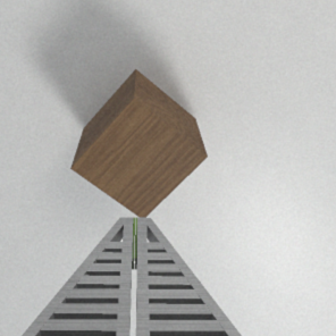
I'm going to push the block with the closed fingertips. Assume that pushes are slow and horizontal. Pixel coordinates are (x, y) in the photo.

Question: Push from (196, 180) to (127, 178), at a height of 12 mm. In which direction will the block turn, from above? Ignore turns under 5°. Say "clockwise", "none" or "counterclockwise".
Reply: clockwise

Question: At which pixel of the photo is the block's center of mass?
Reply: (139, 141)

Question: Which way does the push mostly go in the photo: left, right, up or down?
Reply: left
